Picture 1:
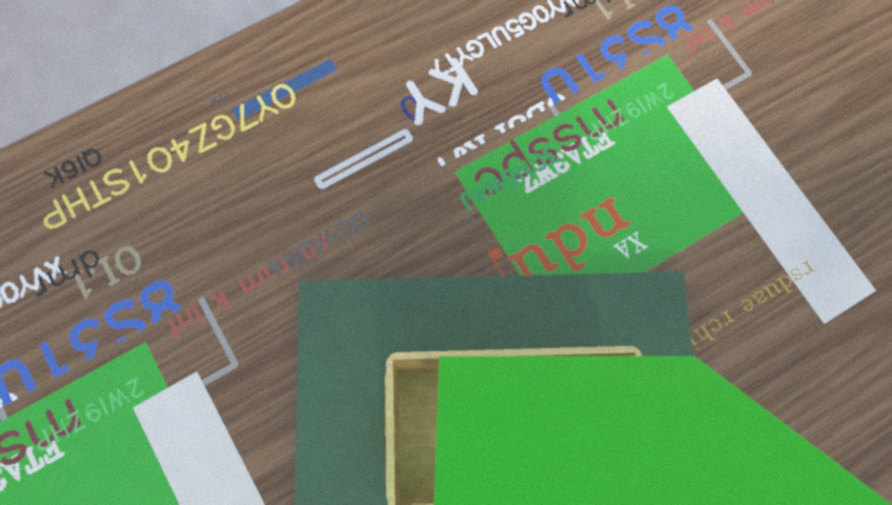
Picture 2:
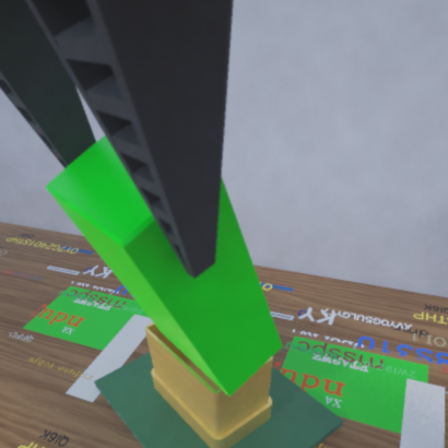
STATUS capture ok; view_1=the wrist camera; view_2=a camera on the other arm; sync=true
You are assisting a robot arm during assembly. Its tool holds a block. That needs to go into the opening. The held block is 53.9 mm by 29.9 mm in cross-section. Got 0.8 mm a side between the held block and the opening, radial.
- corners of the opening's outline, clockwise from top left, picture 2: [146, 327], [196, 302], [270, 356], [215, 391]
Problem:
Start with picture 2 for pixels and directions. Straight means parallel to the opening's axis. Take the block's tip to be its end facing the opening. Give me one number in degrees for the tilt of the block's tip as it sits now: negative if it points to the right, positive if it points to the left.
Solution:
-18°
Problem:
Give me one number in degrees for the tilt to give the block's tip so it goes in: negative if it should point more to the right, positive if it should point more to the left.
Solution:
+18°
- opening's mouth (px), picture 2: [205, 341]
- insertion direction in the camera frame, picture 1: [-0.02, 0.26, 0.97]
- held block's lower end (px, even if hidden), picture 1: [565, 423]
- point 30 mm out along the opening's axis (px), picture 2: [200, 287]
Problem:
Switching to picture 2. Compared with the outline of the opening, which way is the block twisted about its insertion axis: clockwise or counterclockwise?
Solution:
It's twisted clockwise.
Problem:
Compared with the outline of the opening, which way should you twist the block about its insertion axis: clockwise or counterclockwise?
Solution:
Twist it counterclockwise.
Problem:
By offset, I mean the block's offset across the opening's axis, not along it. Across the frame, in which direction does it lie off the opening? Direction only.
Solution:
right
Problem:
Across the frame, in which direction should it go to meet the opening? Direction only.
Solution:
left
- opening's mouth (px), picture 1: [518, 426]
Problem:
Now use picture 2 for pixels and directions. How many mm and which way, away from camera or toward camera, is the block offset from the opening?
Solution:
7.4 mm toward the camera.
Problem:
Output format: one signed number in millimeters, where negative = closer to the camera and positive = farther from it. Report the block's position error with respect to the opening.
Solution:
-7.4
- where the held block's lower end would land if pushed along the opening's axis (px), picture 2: [217, 351]
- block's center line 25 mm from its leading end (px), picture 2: [195, 304]
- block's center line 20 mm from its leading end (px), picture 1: [581, 458]
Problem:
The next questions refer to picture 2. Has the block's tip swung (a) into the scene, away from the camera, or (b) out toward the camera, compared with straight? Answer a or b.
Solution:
a
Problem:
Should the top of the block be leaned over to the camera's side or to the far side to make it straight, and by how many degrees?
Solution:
To the far side, 11 degrees.
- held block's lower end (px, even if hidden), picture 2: [217, 339]
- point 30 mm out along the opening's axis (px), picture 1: [537, 420]
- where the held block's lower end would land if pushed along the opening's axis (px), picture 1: [559, 424]
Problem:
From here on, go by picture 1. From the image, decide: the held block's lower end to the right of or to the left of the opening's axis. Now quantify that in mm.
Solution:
9.2 mm right
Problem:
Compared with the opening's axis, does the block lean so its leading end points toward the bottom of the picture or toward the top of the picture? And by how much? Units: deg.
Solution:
21 deg up
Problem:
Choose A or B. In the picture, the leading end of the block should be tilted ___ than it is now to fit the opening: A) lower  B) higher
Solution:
A
